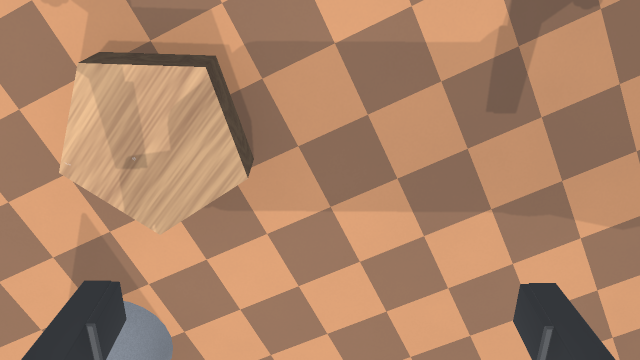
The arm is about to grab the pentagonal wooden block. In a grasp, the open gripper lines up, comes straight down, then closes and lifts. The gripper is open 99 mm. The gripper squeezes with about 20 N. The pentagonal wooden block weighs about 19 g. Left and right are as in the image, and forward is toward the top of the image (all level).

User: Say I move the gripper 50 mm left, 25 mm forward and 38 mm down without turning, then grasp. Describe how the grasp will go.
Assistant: It's held firmly, and lifts cleanly.
